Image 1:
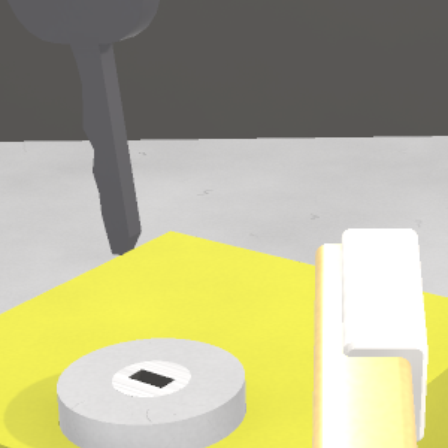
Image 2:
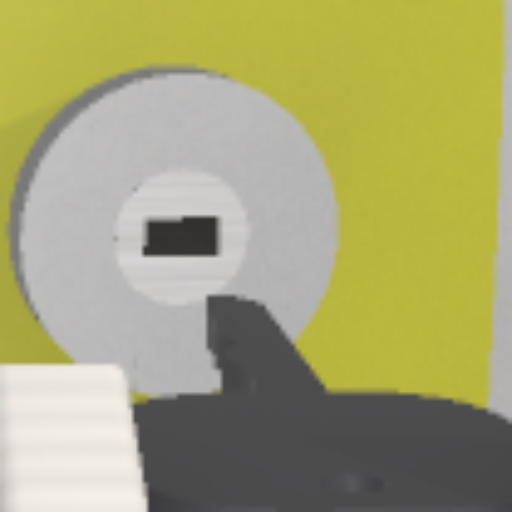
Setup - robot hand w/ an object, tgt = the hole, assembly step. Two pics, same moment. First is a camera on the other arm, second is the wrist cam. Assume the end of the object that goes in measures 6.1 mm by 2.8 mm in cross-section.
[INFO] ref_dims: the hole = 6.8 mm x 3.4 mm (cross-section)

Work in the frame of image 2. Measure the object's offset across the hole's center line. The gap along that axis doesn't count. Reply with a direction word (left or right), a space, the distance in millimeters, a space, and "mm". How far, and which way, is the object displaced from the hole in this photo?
left 2 mm
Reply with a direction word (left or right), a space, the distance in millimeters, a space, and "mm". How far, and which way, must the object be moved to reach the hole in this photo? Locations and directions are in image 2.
right 2 mm
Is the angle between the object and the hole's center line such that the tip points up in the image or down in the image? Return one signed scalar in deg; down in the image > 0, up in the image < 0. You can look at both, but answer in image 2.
-1.0
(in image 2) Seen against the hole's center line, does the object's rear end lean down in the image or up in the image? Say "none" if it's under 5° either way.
none
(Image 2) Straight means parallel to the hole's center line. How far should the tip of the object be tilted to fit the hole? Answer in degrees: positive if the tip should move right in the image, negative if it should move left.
-6.3°
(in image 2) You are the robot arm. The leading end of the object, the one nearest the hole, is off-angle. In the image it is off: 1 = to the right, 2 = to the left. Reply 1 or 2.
1
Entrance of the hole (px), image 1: [151, 378]
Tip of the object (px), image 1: [122, 251]
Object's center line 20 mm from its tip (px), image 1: [102, 122]
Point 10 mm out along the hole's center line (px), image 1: [148, 319]
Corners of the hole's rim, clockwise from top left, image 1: [127, 377], [141, 369], [175, 379], [161, 388]
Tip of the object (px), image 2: [217, 311]
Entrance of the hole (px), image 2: [181, 236]
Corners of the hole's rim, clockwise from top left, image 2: [144, 218], [219, 217], [218, 255], [143, 256]
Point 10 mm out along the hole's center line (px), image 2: [210, 258]
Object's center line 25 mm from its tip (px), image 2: [270, 391]
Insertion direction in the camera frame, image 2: [-0.11, -0.17, 0.98]
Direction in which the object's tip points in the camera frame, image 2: [0.00, -0.19, 0.98]
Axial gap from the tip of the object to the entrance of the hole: 21 mm
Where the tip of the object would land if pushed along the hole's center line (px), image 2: [155, 261]
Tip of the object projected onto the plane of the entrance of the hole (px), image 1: [130, 380]
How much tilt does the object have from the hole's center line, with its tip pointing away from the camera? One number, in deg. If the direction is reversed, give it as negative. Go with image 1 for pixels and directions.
-3.4
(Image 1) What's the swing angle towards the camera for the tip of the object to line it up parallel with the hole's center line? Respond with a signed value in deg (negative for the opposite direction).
-3.4
